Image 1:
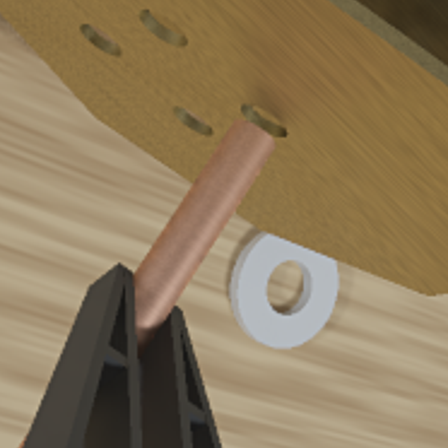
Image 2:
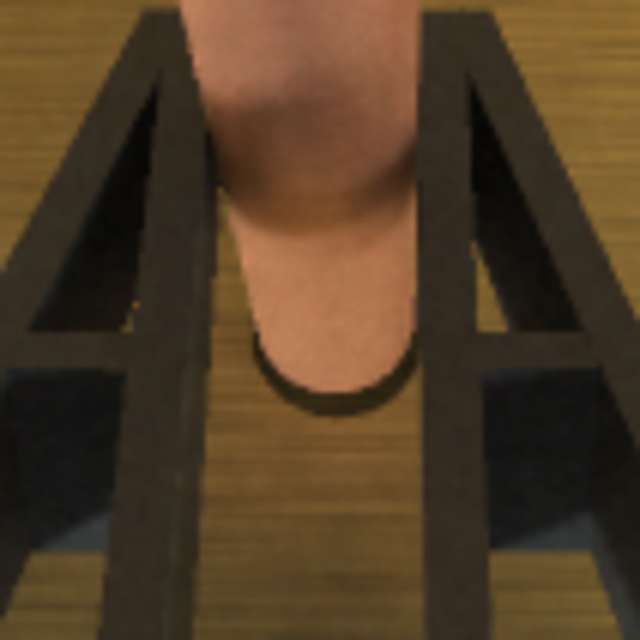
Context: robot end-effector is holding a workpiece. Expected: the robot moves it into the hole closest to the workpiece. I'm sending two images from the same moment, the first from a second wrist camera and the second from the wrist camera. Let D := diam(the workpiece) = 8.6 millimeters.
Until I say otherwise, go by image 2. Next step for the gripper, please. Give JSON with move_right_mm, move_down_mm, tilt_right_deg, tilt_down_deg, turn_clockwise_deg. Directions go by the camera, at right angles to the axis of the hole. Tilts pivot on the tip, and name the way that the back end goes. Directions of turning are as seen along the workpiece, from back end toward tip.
{"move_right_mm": 0.1, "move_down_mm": 0.4, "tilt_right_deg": 0, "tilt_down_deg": 0, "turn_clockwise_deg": 0}
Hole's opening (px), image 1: [263, 121]
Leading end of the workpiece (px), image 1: [254, 134]
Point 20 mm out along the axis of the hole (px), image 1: [203, 214]
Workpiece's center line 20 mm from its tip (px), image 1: [194, 227]
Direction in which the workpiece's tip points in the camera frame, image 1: [0.54, -0.80, 0.24]
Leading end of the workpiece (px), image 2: [334, 316]
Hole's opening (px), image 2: [337, 333]
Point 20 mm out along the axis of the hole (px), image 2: [329, 256]
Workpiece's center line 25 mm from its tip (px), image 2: [323, 214]
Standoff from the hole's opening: 3 mm
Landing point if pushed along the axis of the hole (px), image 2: [336, 326]
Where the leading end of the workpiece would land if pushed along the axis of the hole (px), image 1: [262, 121]
